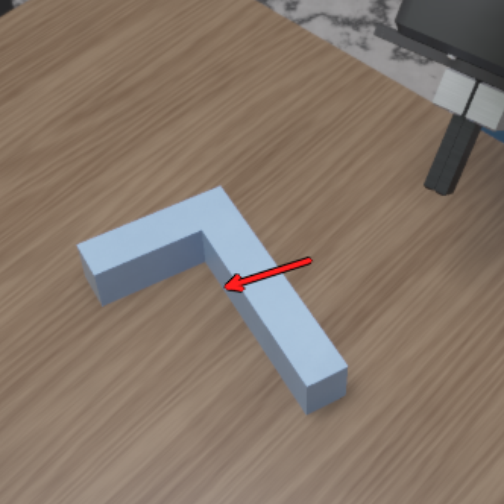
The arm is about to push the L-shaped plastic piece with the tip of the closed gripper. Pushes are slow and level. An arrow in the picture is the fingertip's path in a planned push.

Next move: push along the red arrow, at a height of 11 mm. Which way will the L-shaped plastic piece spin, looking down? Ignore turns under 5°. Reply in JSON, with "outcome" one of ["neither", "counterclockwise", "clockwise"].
{"outcome": "neither"}
